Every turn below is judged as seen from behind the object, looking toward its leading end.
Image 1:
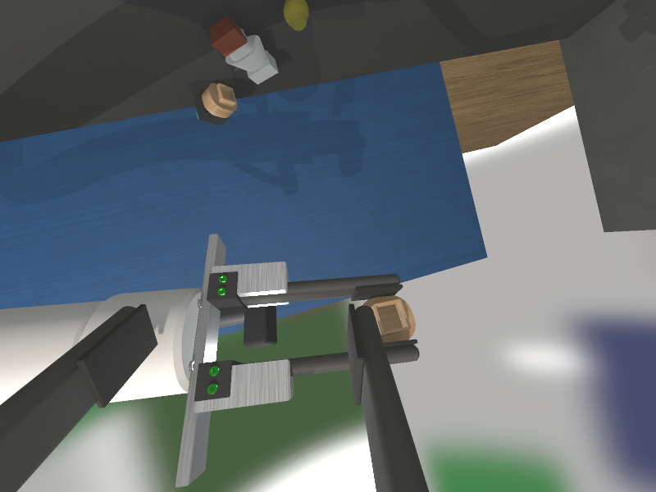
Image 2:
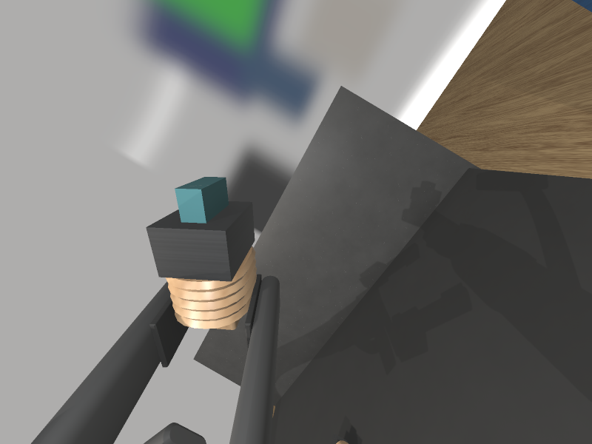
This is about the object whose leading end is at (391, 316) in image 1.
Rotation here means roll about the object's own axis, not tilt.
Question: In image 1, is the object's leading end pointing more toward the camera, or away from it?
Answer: Toward
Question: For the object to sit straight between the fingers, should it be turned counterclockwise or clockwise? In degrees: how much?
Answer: 6.0 degrees counterclockwise
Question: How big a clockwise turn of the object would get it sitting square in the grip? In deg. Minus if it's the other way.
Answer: -6.0
